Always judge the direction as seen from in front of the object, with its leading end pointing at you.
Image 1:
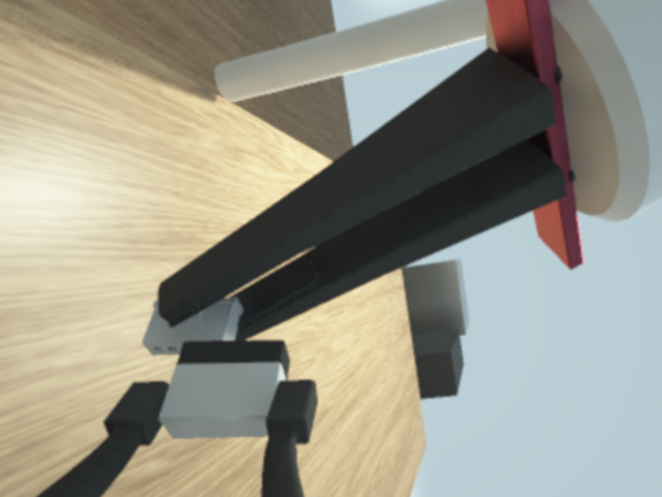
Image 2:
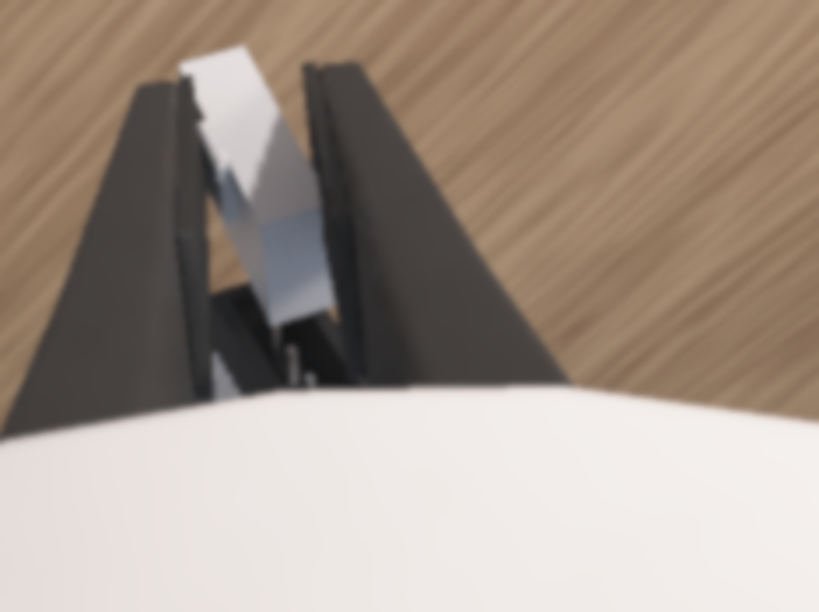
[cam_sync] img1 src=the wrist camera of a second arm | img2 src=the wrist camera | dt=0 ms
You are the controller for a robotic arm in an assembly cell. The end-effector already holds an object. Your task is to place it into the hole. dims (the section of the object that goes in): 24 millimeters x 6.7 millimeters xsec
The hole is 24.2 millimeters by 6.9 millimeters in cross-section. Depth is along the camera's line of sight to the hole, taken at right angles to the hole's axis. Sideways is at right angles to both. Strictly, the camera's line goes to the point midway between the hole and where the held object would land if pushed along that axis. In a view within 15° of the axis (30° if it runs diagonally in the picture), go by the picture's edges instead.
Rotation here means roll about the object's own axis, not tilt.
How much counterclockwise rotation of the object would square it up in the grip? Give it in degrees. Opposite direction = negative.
15

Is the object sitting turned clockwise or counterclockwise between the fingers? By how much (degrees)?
Clockwise, 15 degrees
